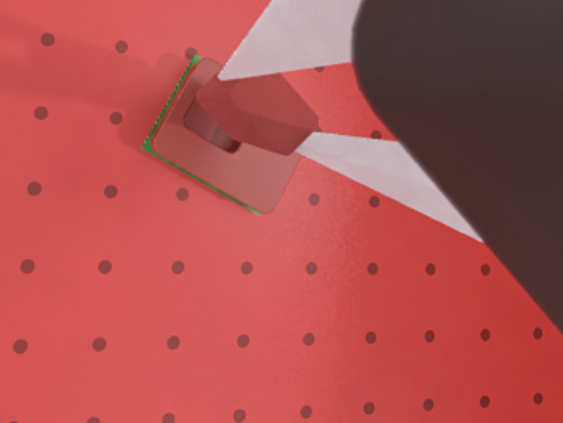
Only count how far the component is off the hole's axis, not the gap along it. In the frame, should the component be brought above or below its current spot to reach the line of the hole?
Below
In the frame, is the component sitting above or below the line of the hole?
Above
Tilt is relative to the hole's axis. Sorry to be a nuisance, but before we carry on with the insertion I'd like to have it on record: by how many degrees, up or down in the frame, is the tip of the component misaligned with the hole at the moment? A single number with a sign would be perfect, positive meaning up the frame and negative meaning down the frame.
+3.5°
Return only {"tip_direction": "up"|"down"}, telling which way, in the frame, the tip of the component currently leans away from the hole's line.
{"tip_direction": "up"}
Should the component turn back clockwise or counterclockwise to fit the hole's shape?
counterclockwise
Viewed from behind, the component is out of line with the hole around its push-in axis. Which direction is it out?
Clockwise
